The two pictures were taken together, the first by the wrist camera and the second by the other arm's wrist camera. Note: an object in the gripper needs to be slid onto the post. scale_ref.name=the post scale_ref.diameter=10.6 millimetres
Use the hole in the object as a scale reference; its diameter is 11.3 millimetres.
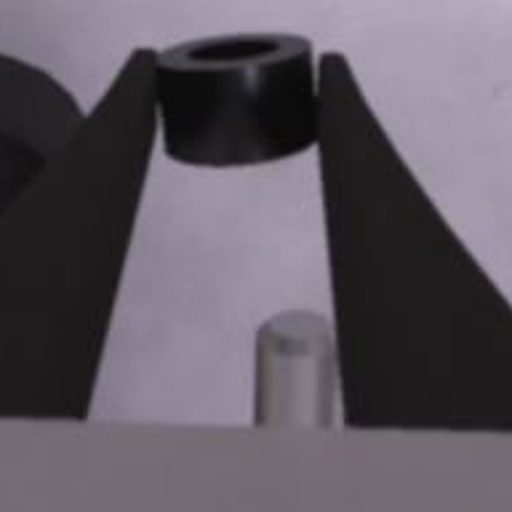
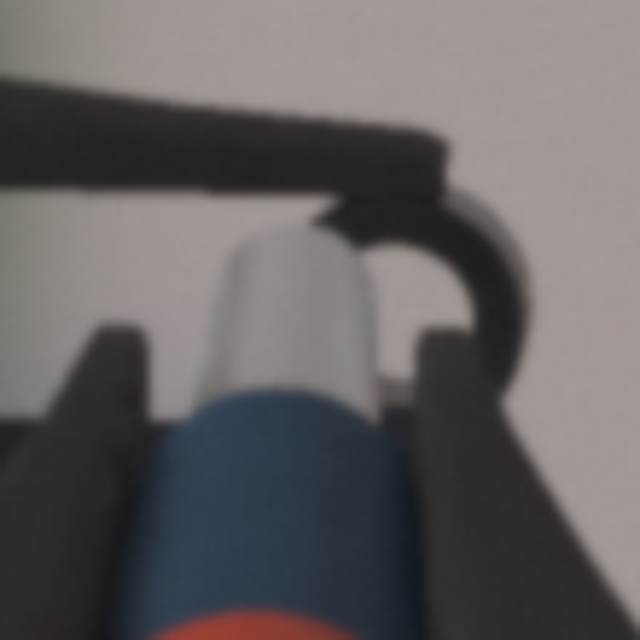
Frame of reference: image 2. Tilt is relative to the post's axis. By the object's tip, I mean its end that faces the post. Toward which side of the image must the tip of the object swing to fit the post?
Right
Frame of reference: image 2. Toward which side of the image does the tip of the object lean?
Left
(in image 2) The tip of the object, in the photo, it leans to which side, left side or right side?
left
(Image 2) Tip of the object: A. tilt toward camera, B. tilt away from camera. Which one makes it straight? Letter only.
B
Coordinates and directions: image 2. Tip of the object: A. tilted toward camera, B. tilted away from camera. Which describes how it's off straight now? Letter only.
A
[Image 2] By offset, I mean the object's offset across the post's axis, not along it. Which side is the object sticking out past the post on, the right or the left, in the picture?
right
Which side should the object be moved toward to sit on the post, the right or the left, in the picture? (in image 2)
left
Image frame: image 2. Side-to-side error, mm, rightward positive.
6.7 mm
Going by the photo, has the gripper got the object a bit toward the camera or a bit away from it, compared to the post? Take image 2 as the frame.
A bit away from the camera, 7.3 mm.
